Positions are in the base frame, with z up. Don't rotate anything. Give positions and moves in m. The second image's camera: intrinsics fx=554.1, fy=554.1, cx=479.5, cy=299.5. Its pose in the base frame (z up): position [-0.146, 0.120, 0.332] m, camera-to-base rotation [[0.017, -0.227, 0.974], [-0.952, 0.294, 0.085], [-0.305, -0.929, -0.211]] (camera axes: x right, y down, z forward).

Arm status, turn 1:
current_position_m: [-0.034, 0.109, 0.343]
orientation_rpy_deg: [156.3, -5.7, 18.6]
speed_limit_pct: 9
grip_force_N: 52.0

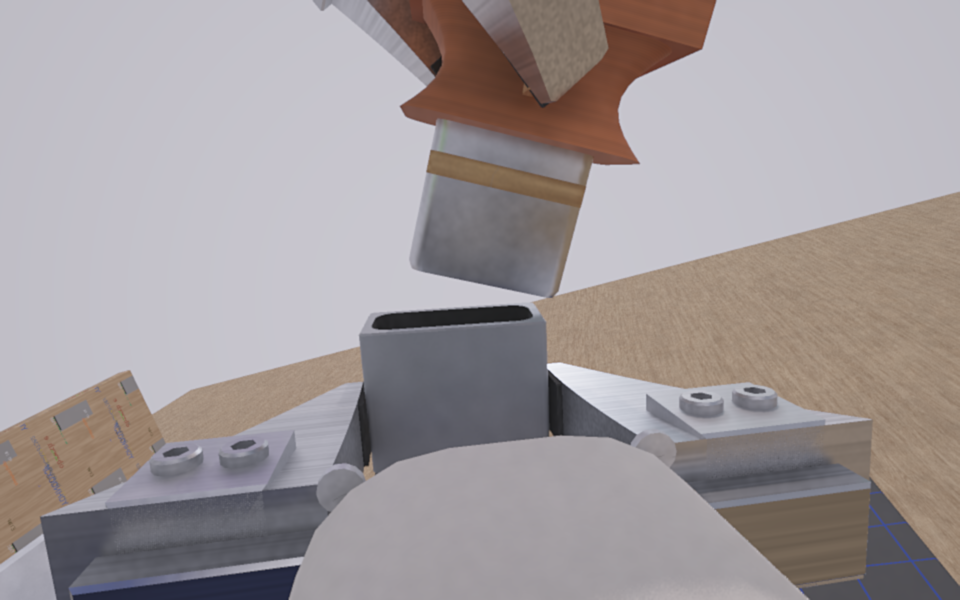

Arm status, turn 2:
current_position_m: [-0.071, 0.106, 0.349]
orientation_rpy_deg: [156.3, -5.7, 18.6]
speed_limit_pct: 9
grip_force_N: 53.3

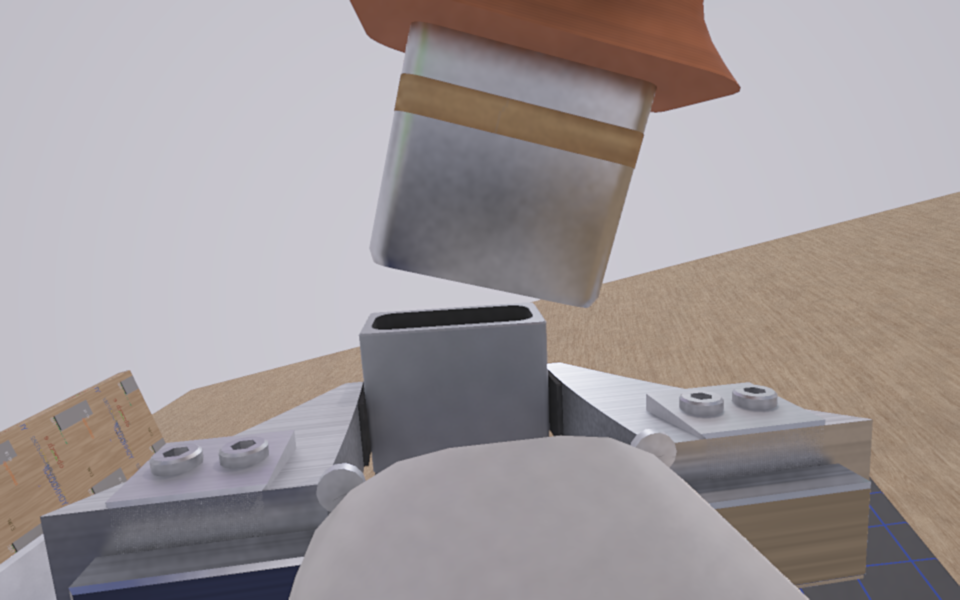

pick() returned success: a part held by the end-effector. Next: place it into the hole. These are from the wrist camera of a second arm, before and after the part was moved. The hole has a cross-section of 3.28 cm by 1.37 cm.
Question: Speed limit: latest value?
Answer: 9%
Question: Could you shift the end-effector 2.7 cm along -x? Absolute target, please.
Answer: [-0.098, 0.106, 0.349]
